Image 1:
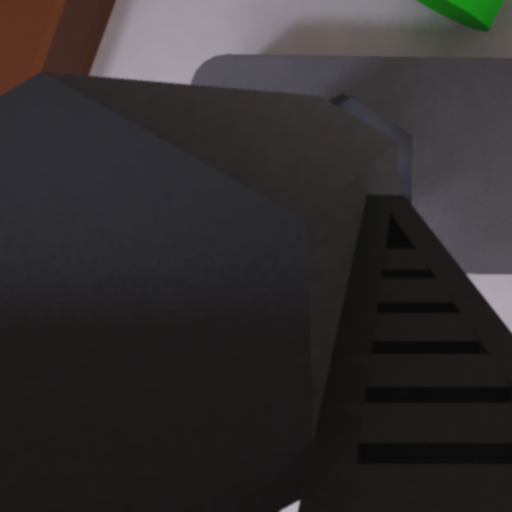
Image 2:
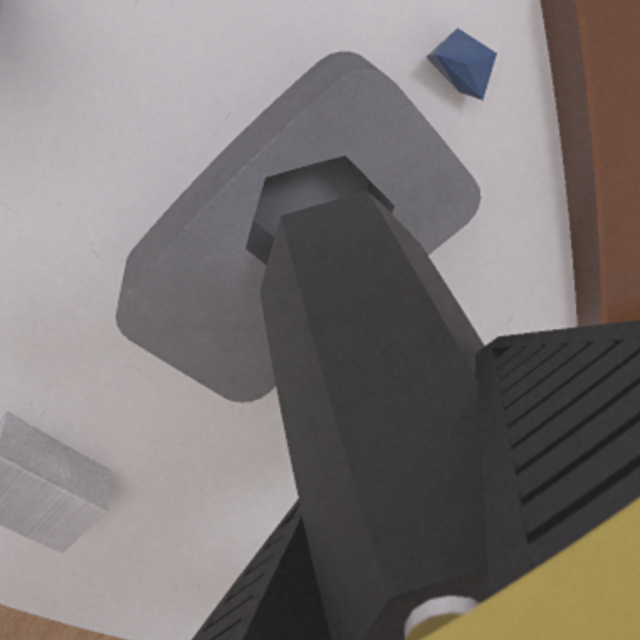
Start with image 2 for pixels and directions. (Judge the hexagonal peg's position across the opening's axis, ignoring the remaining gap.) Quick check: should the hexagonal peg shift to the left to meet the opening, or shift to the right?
It should shift to the left.

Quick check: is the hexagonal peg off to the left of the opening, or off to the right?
It's off to the right.

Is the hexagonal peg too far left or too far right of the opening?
right
